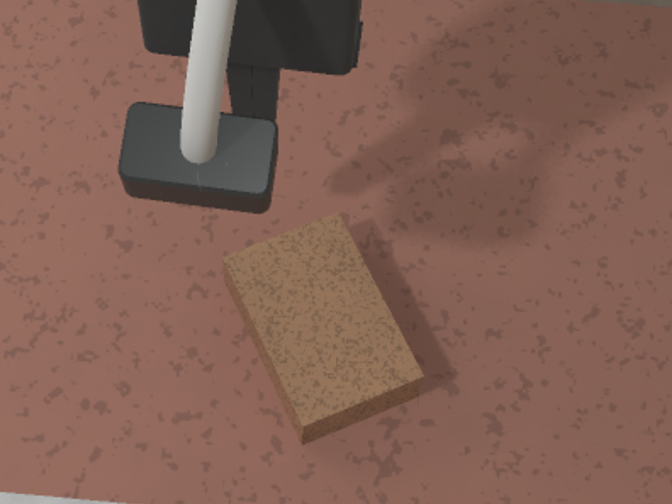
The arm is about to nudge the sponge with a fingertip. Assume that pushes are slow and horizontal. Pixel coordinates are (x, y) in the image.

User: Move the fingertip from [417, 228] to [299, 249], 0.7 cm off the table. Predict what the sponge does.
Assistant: It slides, and turns counterclockwise by about 25° (seen from above).
